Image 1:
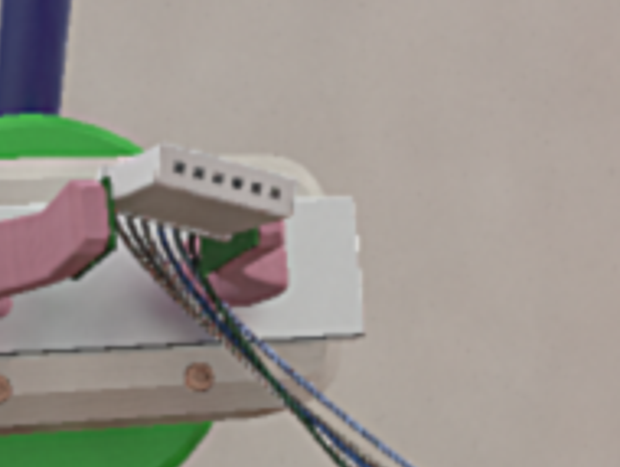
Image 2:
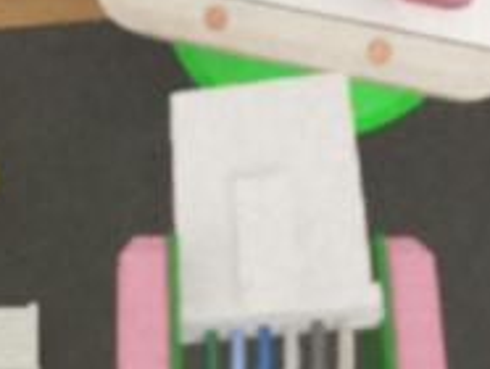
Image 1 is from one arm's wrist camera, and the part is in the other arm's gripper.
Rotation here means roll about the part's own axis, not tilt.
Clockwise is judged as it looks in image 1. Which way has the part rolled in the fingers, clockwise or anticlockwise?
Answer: Clockwise
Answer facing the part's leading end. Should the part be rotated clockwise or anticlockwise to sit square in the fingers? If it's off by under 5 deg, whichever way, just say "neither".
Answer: Anticlockwise
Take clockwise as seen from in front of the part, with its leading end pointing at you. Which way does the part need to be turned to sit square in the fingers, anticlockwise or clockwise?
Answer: Anticlockwise
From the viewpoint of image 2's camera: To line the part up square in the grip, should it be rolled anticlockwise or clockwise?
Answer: Clockwise
